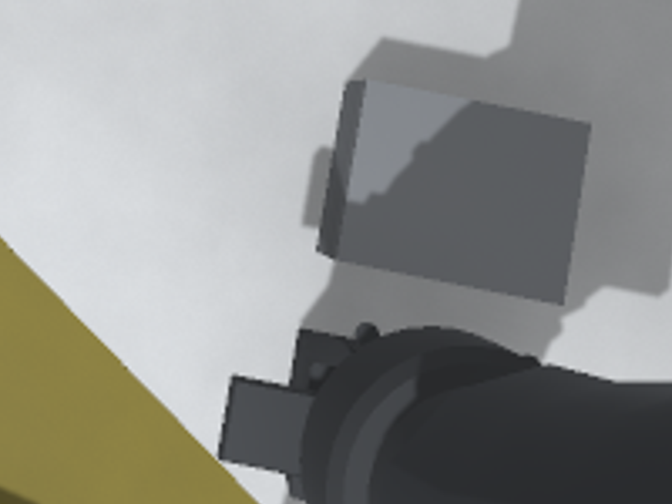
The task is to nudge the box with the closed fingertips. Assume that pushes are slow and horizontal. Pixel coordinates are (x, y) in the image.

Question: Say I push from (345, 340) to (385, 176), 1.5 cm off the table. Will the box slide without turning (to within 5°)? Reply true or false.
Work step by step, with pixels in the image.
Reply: In the image, it goes mostly up.
The center of mass is at (449, 189).
The push's line passes left of the center of mass.
Pushing up, left of the center of mass, turns it clockwise.
Answer: false
